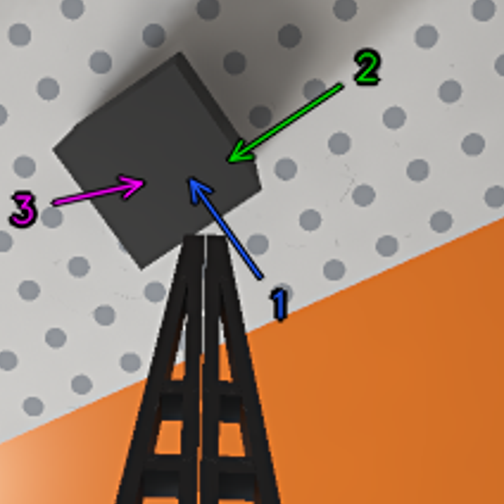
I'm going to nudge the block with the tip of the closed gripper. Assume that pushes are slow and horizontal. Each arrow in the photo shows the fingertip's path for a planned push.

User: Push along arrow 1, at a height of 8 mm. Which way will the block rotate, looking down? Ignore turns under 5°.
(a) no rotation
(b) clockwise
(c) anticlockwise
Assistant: a
